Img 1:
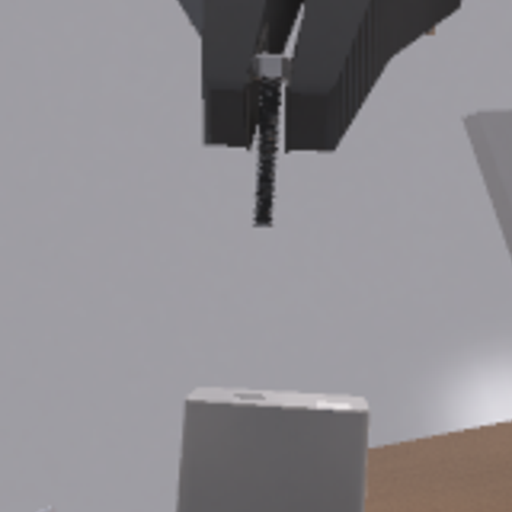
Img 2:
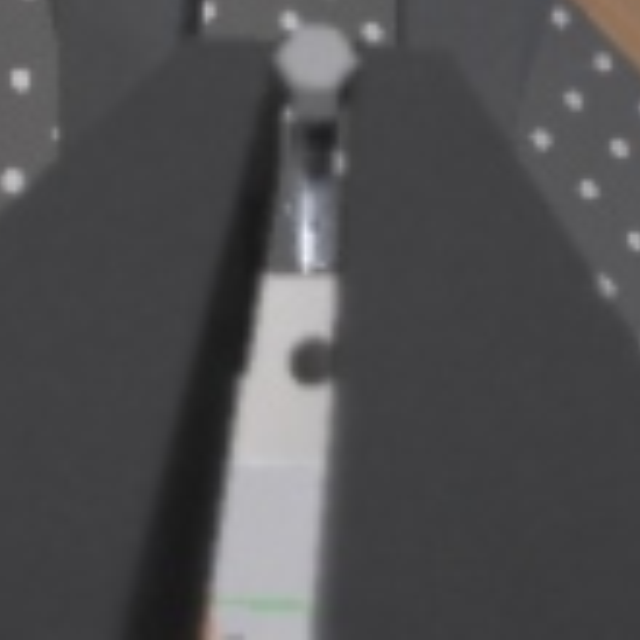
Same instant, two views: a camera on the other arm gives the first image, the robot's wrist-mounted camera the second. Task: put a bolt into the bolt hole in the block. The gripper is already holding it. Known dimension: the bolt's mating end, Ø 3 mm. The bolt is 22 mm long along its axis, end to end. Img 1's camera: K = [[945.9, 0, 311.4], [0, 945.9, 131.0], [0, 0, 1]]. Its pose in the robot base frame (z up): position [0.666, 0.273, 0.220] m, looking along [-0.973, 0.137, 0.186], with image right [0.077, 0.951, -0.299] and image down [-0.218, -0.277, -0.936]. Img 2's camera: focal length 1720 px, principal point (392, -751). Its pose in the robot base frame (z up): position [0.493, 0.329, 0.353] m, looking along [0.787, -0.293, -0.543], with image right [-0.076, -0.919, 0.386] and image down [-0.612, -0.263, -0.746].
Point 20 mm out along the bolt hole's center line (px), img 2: (313, 227)

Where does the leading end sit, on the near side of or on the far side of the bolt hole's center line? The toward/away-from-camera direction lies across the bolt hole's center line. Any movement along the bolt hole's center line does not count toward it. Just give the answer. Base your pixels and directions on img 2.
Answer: Near side

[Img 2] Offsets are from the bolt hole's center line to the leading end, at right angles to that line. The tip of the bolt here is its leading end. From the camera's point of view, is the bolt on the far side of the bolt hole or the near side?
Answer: The near side
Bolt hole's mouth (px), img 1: (249, 396)
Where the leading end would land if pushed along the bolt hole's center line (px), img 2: (309, 387)
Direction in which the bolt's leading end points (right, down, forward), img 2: [-0.04, 0.86, 0.51]
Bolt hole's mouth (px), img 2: (312, 360)

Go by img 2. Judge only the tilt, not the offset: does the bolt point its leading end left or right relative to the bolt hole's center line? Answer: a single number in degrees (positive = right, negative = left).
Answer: 0
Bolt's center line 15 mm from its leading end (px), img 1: (269, 110)
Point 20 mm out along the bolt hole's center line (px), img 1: (260, 232)
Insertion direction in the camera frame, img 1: [-0.06, 0.99, -0.15]

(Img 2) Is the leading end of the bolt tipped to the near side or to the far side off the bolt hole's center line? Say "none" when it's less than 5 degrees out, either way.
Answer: none

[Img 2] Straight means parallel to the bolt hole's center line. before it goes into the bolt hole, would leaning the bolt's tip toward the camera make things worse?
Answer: yes
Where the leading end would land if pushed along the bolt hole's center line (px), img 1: (251, 394)
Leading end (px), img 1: (262, 227)
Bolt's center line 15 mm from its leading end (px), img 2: (314, 122)
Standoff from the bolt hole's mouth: 20.8 mm
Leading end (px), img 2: (311, 250)

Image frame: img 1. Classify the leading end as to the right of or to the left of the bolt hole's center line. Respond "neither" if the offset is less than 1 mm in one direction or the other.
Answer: neither

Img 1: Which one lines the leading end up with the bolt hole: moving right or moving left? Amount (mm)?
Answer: 0.2 mm left
